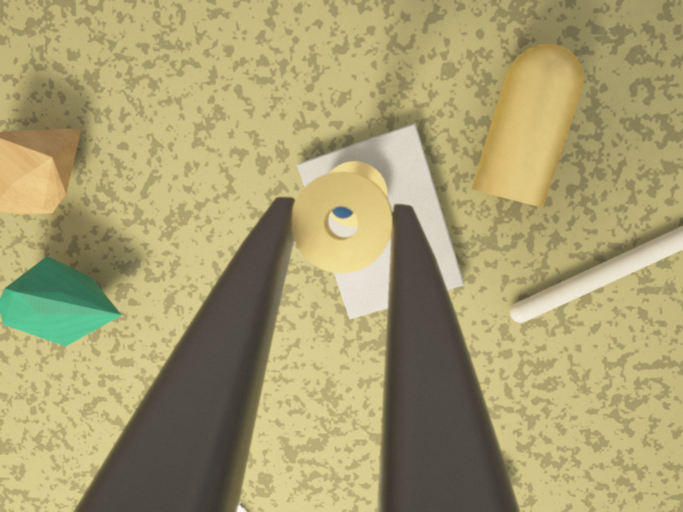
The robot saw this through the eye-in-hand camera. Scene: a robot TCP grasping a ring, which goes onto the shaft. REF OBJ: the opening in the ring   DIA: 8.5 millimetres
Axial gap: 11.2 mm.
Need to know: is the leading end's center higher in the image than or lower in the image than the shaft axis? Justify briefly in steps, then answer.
Leading end at (344, 220), shaft at (342, 206)
Gap along the axis ≈ 11.2 mm
Pushed straight on, it lands at (347, 216)
Its miss has a component of 9.7 px down in the image
Scale that way ≈ 3.53 px/mm
Offset = 9.7 / 3.53 = 2.7 mm
Answer: lower

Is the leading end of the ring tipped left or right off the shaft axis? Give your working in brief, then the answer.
Leading end at (344, 220)
10 mm back along its center line: (338, 224)
If it were straight, that would be at (341, 225)
The difference has a component of 2.6 px left
At about 4.11 px/mm, that's 2.6 / 4.11 = 0.6 mm
Its tail end leans asin(0.6 / 10) = 3° that way, so its leading end points right
Answer: right

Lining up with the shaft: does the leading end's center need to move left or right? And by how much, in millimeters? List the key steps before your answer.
Leading end at (344, 220), shaft at (342, 206)
Gap along the axis ≈ 11.2 mm
Pushed straight on, it lands at (347, 216)
Its miss has a component of 4.7 px right
Scale that way ≈ 3.53 px/mm
Offset = 4.7 / 3.53 = 1.3 mm
Answer: left, 1.3 mm
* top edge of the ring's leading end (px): (344, 171)
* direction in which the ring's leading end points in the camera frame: [0.15, -0.16, 0.98]
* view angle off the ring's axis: 10 deg
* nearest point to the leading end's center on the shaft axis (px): (339, 210)
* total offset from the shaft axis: 3.1 mm
